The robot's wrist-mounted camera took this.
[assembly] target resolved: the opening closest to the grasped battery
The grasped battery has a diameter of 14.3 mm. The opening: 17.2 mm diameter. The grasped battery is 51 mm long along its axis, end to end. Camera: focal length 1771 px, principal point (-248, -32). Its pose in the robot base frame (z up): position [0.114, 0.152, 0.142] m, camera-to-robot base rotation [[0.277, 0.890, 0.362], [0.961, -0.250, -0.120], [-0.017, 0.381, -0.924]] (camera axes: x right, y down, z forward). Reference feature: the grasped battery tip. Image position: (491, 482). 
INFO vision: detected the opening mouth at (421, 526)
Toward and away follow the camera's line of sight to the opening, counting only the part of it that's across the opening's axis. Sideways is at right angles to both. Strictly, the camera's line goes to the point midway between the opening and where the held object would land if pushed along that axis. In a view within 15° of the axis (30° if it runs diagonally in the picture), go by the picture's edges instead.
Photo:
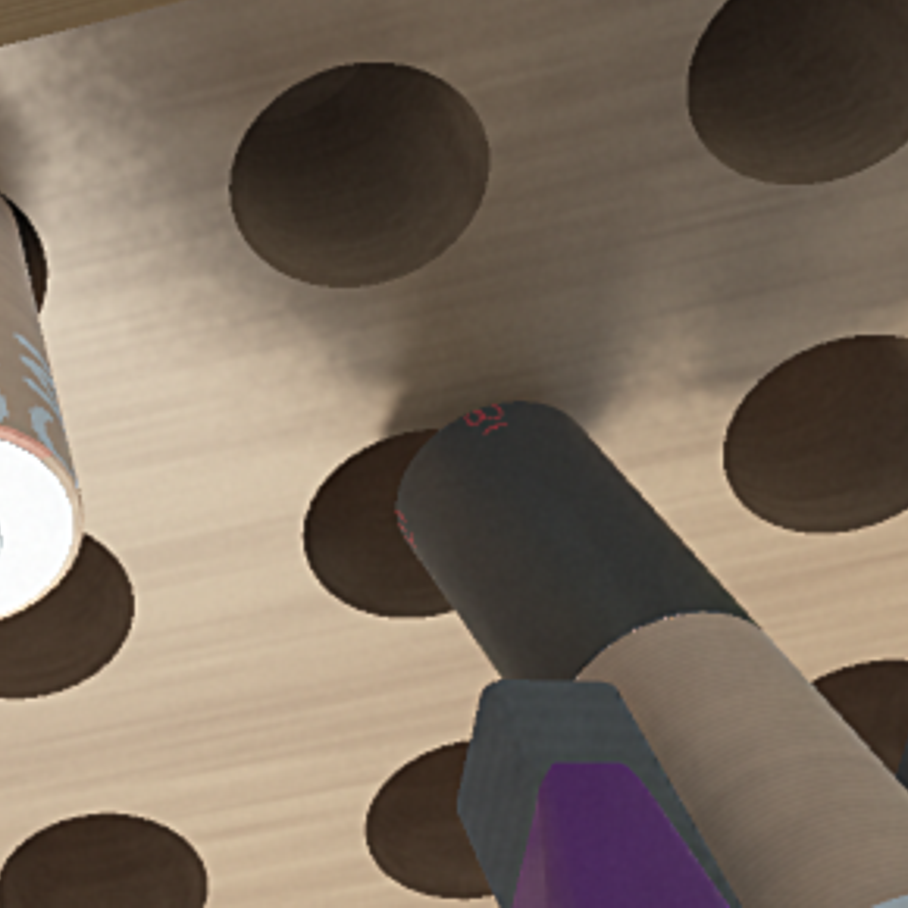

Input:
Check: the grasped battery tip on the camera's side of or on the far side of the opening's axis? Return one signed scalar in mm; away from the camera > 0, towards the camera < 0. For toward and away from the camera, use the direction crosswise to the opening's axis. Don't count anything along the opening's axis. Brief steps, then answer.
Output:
Tip at (491, 482), opening at (421, 526)
Gap along the axis ≈ 3.0 mm
Pushed straight in, it lands at (476, 455)
Its miss has a component of 44.4 px towards the camera
Scale that way ≈ 11.11 px/mm
Offset = 44.4 / 11.11 = 4.0 mm
Answer: -4.0
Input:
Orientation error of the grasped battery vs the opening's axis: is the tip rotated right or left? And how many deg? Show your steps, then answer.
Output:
Tip at (491, 482)
30 mm back along its center line: (773, 841)
If it were straight, that would be at (696, 841)
The difference has a component of 70.2 px right
At about 19.18 px/mm, that's 70.2 / 19.18 = 3.7 mm
Its tail end leans asin(3.7 / 30) = 7° that way, so its tip points left
Answer: 7° left
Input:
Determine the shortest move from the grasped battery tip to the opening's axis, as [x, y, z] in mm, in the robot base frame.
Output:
[5.3, -4.6, 0.0]
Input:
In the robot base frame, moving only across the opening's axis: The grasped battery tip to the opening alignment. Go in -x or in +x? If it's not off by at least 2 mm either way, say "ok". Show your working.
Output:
Move right ≈ -5.7 mm, along [-0.24, 0.97, 0.00]
Move away from the camera ≈ 4.0 mm, along [0.97, 0.24, 0.00]
x: -5.7 × -0.24 + 4.0 × 0.97 = 5.2 mm
Answer: +x
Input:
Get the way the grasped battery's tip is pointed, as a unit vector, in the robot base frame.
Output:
[-0.05, -0.14, -0.99]
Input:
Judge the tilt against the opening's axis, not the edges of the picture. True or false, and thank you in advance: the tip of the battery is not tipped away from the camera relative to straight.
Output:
True
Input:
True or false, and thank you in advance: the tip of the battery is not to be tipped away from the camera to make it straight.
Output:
False
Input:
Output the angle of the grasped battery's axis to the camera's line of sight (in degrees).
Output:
48
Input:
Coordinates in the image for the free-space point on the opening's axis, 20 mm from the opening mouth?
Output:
(528, 741)
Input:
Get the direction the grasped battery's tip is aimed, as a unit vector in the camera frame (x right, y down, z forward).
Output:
[-0.13, -0.39, 0.91]
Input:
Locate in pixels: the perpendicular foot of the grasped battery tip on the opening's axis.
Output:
(435, 554)
